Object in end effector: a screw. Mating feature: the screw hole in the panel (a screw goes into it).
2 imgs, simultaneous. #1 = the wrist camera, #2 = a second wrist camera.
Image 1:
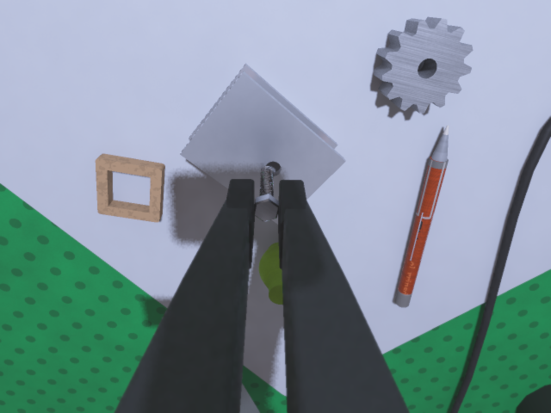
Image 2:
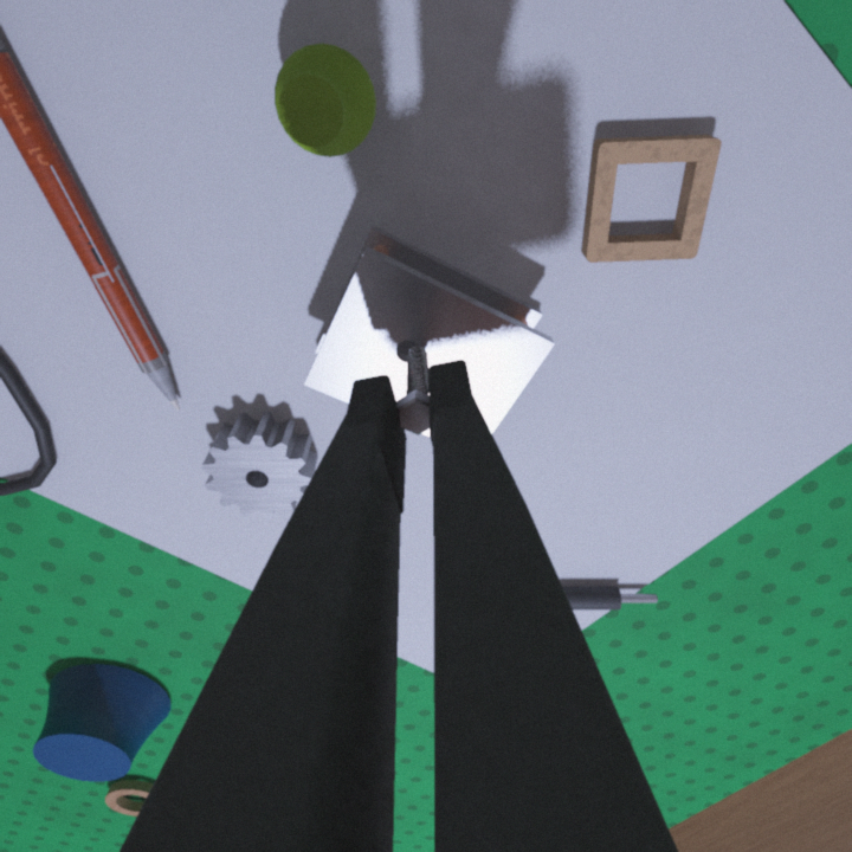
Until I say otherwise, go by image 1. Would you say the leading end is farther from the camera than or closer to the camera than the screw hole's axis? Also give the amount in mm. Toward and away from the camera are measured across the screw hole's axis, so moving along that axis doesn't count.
Closer, 0.2 mm
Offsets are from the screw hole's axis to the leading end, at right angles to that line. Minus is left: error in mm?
-2.9 mm
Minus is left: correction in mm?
2.9 mm
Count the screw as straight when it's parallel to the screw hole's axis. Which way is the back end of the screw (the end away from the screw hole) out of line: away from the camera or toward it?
Away from the camera
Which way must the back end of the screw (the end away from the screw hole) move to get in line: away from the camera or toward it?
Toward it
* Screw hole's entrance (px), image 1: [273, 168]
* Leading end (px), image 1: [266, 171]
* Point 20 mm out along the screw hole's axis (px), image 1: [273, 187]
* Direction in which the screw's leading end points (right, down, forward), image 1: [-0.01, -0.52, 0.86]
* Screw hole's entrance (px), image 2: [408, 351]
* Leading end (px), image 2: [417, 354]
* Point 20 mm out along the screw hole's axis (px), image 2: [406, 385]
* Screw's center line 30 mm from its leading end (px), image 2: [417, 407]
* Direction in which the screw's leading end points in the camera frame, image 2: [-0.01, -0.52, 0.86]
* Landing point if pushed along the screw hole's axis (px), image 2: [417, 350]
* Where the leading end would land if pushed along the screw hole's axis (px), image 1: [266, 168]
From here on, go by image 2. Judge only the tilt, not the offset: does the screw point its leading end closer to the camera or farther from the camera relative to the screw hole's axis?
Farther
